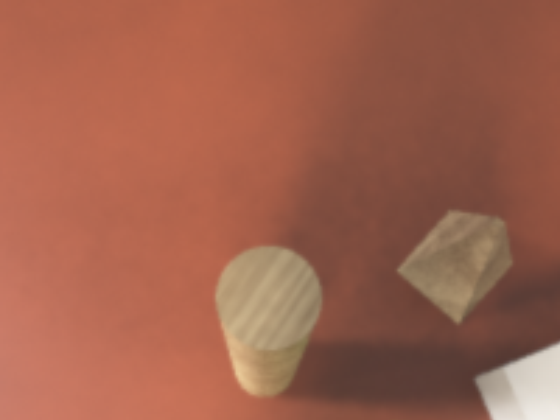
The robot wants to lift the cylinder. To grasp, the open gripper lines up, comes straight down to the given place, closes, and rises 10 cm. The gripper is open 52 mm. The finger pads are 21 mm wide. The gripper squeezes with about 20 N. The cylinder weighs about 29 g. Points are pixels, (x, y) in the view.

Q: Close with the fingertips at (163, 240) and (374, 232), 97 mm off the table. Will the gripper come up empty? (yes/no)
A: yes
